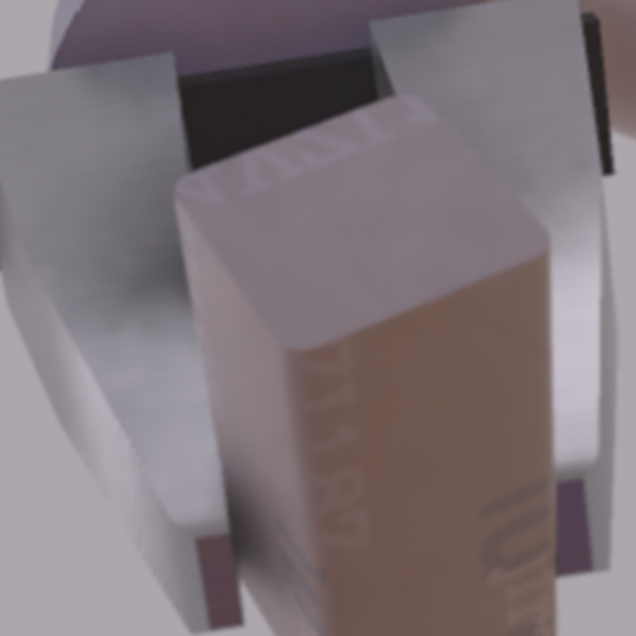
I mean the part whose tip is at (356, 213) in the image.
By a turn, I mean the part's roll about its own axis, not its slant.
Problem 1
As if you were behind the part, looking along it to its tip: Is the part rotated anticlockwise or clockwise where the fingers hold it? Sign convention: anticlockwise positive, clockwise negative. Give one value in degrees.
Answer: -19
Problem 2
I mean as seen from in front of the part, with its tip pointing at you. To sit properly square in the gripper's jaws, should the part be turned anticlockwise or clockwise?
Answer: clockwise
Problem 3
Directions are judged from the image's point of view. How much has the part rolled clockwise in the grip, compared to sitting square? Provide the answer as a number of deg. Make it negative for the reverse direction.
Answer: -19
